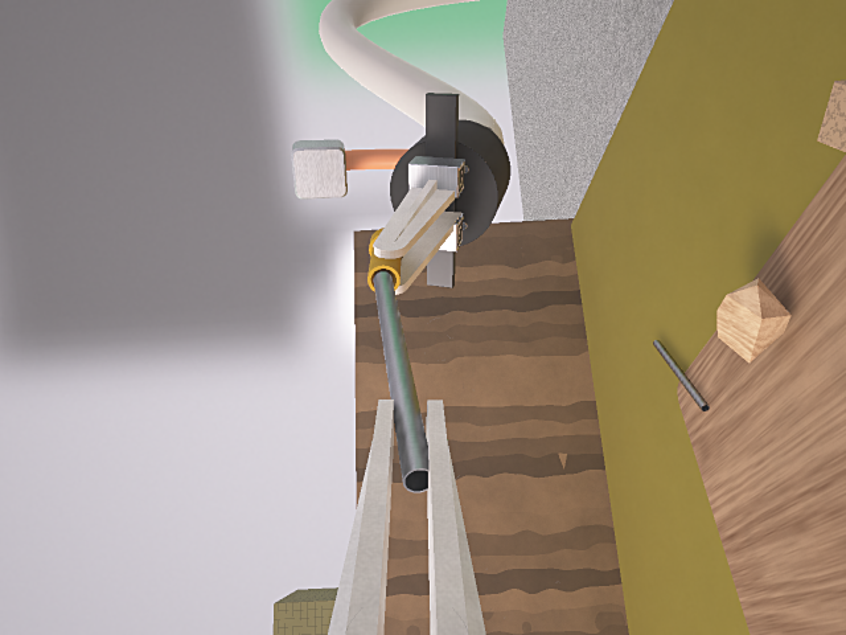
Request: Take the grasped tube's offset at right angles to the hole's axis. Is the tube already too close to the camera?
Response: Yes

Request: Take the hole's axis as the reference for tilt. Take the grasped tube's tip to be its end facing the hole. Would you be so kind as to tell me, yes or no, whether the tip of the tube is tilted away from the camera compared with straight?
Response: Yes

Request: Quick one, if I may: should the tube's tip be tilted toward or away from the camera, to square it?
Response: Toward

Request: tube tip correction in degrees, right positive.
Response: 7

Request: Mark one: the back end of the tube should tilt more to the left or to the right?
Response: left

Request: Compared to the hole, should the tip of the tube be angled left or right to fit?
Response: Right.
